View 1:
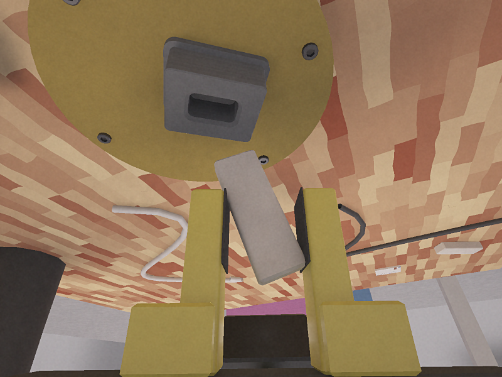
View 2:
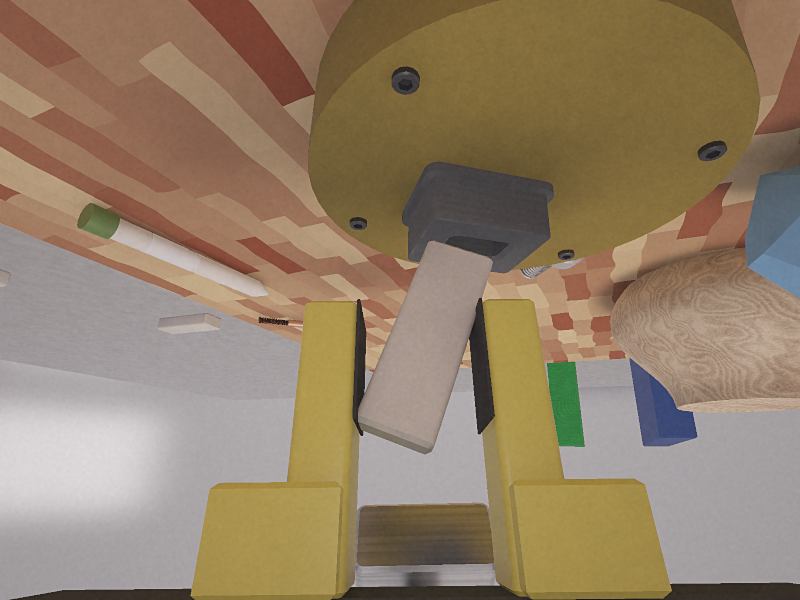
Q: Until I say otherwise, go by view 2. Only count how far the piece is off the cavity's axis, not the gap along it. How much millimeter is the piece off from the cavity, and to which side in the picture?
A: 4.1 mm to the left

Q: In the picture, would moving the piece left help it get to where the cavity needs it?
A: No

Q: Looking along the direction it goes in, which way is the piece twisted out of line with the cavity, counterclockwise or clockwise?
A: It's twisted 15° counterclockwise out of line.

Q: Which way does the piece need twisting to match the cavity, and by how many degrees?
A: Clockwise, 15°

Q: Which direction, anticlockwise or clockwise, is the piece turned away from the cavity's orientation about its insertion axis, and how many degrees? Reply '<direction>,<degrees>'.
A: anticlockwise,15

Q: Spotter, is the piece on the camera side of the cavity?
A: Yes

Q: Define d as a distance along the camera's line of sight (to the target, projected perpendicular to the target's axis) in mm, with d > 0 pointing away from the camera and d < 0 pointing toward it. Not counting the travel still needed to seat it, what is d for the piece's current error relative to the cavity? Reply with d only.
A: -16.3

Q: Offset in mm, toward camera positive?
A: 16.3 mm

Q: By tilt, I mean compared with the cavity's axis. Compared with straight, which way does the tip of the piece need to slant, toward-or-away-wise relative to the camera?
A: Toward the camera

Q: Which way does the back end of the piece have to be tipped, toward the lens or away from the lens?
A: Away from the lens

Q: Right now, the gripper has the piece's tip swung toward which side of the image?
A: Right
